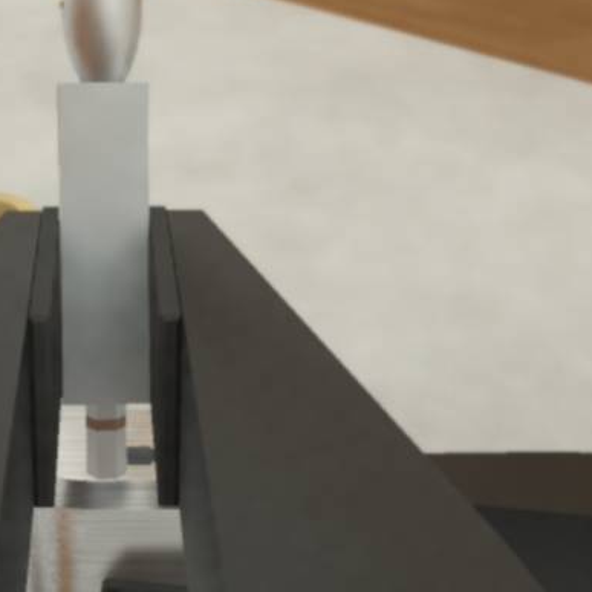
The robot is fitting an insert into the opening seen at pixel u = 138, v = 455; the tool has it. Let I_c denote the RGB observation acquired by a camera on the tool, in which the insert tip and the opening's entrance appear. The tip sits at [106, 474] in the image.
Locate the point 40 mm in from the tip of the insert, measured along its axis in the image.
[102, 71]
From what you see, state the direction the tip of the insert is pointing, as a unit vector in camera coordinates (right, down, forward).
[0.01, 0.99, 0.11]
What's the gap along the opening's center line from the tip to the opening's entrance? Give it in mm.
3.0 mm
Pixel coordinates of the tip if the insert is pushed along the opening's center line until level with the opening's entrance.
[106, 499]
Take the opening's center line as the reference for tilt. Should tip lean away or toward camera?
away
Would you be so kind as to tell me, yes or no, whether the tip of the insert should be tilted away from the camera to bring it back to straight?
Yes
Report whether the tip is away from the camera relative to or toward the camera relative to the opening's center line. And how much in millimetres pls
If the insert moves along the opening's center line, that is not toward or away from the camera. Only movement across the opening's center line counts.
Toward, 8.9 mm
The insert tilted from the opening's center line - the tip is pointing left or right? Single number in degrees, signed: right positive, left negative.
0.4
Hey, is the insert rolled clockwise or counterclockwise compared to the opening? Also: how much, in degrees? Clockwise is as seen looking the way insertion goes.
Counterclockwise, 2.1 degrees
